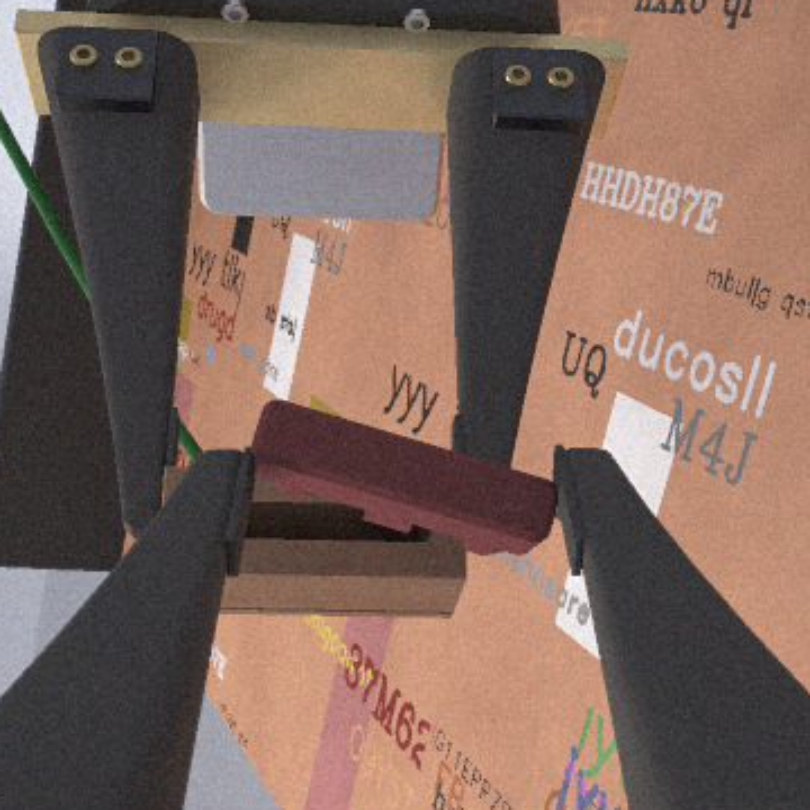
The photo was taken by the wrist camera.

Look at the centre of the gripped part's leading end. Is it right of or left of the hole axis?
right
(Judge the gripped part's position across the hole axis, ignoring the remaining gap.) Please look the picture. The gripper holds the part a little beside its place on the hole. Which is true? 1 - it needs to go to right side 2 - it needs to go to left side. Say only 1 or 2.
2
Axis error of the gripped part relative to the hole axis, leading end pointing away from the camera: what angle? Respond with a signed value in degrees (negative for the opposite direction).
+11
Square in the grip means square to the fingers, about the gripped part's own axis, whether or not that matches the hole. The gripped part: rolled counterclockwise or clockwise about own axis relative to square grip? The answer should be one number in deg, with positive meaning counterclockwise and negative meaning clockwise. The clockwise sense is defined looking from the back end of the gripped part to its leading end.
-16
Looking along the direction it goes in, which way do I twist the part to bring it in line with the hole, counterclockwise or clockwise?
Twist it 15° counterclockwise.
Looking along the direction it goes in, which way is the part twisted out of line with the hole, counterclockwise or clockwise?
It's twisted 15° clockwise out of line.
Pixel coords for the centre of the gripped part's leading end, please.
(390, 510)
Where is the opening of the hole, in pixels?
(314, 521)
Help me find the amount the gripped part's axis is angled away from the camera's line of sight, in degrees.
10 degrees
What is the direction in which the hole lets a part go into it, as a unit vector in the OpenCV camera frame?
[-0.07, 0.38, 0.92]
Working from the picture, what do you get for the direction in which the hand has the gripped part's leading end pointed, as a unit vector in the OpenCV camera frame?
[-0.07, 0.19, 0.98]
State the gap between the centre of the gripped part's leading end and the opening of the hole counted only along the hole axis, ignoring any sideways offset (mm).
7.1 mm
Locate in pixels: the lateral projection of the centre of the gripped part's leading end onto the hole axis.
(315, 505)
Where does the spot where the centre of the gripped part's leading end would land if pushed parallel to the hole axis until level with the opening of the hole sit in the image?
(387, 526)
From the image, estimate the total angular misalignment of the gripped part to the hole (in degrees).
11 degrees
